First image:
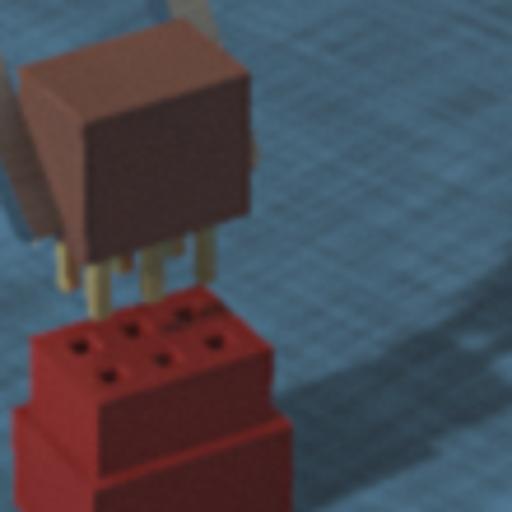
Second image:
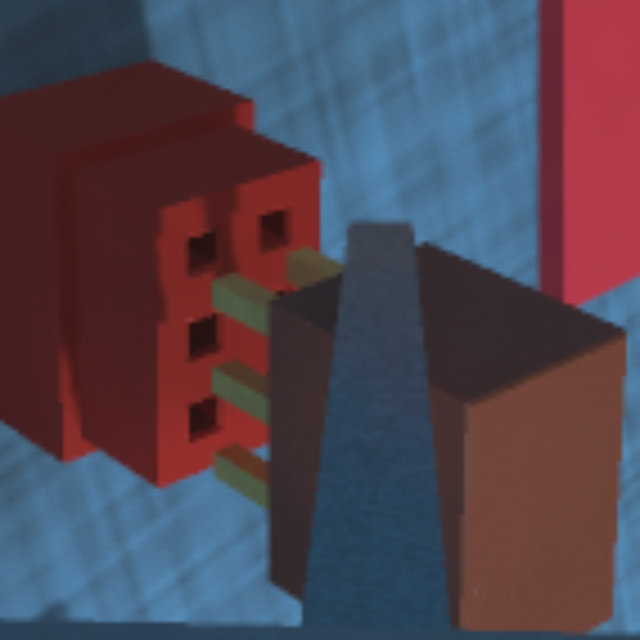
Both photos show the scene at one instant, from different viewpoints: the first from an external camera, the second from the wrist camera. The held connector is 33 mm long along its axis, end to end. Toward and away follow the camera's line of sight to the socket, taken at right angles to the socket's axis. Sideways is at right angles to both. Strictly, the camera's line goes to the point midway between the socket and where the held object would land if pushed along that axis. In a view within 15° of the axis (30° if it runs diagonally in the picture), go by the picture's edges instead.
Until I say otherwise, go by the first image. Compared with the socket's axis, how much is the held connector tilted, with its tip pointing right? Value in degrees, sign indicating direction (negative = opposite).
0
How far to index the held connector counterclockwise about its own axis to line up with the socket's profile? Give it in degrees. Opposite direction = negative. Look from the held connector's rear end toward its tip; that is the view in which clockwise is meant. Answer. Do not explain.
-1
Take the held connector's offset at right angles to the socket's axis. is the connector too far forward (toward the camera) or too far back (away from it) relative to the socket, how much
too far back, 3.3 mm
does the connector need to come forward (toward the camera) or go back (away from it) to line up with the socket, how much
forward, 3.3 mm
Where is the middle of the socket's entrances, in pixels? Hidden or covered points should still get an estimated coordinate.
x=150, y=342
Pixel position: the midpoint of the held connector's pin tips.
x=137, y=283
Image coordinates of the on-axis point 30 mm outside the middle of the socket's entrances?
x=148, y=148
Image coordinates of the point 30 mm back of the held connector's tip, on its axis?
x=134, y=87
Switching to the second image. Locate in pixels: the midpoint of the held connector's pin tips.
x=260, y=361
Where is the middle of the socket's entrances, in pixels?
x=241, y=322
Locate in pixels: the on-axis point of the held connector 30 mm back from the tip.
x=517, y=502
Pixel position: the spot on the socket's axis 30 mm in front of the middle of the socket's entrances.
x=482, y=452
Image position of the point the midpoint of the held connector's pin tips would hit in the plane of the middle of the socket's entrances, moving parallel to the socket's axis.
x=208, y=332
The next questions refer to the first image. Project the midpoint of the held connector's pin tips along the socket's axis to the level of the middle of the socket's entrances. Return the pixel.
x=138, y=328
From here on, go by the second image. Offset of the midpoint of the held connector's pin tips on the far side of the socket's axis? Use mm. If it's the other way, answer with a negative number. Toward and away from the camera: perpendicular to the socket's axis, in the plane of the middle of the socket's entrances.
-3.0
